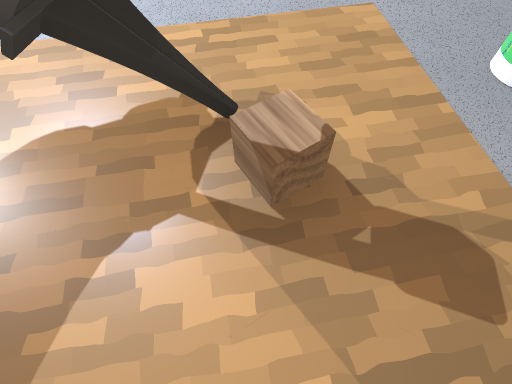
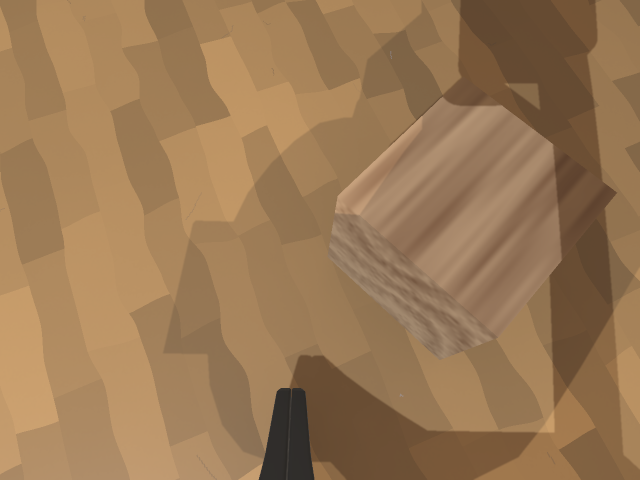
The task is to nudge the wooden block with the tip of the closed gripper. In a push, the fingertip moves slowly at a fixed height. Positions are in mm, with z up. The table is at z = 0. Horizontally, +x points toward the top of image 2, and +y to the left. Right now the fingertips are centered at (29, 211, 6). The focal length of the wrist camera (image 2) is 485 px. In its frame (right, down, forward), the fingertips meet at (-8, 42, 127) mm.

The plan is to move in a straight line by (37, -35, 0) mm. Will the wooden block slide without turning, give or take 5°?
Yes
